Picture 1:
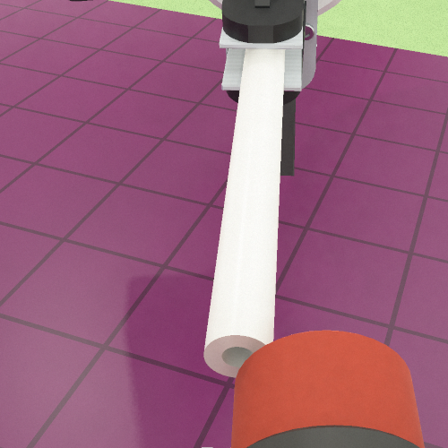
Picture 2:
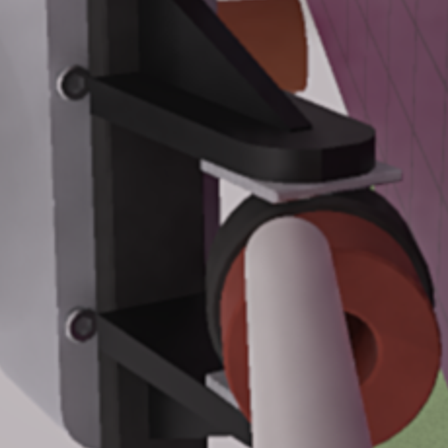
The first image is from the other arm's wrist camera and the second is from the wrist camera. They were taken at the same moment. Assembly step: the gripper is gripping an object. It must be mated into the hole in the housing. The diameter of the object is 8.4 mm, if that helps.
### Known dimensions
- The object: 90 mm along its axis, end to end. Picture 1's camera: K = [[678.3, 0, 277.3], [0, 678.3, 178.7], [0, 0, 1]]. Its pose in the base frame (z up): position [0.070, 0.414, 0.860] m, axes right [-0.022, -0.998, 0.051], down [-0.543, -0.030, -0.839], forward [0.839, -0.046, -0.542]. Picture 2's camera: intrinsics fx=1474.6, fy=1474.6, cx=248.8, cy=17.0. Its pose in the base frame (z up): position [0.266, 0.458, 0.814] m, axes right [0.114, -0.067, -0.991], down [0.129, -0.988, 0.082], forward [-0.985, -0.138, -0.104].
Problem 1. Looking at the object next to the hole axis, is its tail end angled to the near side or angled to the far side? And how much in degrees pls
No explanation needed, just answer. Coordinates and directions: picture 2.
Far side, 1°
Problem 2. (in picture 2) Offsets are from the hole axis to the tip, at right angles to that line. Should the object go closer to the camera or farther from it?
Farther
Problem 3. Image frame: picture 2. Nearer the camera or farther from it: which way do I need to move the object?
Farther from it.
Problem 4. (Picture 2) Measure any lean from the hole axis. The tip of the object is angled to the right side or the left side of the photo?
It is angled to the right side.
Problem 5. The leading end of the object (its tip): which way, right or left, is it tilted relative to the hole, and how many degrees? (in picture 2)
Right, 2°
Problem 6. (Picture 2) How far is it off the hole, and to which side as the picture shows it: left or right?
2.2 mm to the left
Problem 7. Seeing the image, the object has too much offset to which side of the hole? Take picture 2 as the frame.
The left
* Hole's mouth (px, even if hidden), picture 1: (322, 386)
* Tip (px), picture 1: (238, 357)
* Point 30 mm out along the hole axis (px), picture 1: (312, 227)
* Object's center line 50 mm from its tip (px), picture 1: (258, 126)
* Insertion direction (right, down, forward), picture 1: [0.00, 0.60, -0.80]
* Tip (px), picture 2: (287, 258)
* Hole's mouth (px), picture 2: (333, 354)
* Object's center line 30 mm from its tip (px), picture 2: (304, 390)
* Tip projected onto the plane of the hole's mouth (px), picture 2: (287, 255)
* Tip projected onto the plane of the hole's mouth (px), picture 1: (237, 363)
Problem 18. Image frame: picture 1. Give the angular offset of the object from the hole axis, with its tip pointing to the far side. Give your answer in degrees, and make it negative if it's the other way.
1
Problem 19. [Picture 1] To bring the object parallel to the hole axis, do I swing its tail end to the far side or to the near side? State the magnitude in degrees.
Far side, 1°
